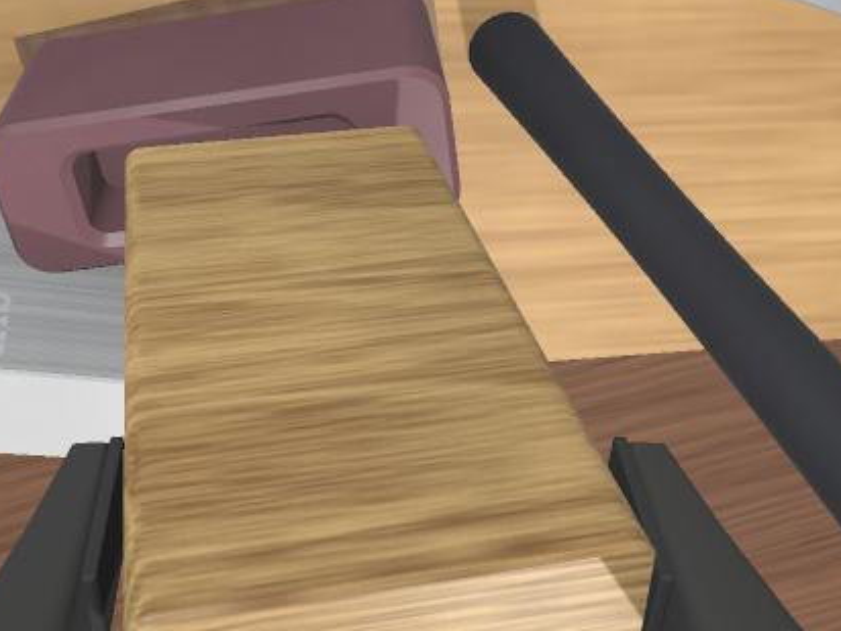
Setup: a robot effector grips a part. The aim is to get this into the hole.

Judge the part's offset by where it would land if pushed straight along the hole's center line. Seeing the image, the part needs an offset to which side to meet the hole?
The left
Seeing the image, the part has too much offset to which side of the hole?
The right
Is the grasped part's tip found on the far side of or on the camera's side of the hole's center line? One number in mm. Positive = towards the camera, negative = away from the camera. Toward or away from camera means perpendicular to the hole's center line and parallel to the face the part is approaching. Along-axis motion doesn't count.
10.3
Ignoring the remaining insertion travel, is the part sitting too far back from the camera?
No.
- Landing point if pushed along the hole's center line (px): (278, 143)
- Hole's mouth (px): (215, 182)
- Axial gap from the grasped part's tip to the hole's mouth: 11.1 mm
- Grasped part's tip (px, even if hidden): (276, 176)
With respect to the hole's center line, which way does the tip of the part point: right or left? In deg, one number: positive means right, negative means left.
-9
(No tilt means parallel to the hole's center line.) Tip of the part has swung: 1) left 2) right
1
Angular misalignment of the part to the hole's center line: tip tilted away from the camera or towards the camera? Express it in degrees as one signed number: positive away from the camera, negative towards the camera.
4
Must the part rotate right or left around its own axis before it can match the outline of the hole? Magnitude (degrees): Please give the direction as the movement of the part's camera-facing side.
10° left
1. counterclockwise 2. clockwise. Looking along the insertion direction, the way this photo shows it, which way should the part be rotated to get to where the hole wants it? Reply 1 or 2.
1
